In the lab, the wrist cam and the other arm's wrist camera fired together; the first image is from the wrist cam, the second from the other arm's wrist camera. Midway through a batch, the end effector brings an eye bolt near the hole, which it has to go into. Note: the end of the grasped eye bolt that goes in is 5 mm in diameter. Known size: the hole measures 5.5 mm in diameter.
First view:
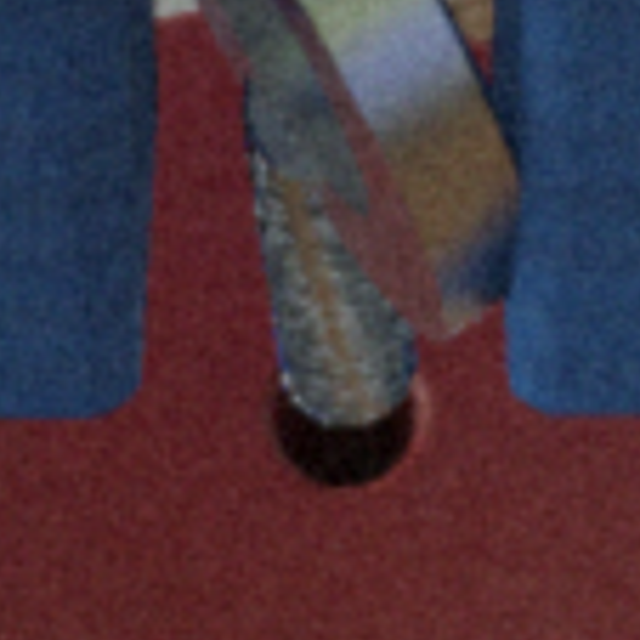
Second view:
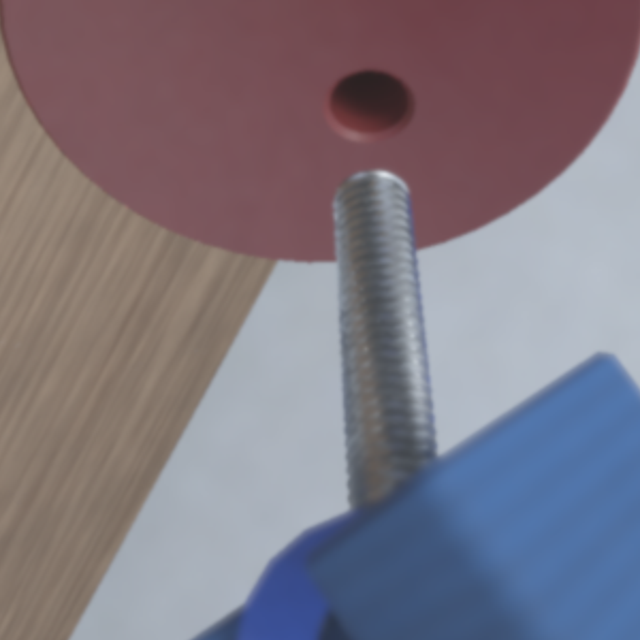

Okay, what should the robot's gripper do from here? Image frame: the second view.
It's lined up and straight, so guide it straight in.
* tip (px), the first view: (348, 357)
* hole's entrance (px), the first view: (345, 413)
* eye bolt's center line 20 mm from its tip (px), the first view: (336, 181)
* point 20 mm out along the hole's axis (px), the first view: (348, 273)
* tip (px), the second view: (371, 196)
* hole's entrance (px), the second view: (369, 107)
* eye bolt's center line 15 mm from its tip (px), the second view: (385, 377)
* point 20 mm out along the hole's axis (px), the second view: (377, 324)
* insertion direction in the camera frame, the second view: [0.00, -0.76, 0.66]
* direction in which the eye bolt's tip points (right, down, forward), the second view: [-0.03, -0.75, 0.66]
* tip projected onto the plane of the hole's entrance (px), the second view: (368, 107)
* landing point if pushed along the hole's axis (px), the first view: (346, 413)
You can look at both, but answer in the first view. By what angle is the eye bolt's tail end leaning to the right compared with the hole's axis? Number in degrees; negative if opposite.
-1
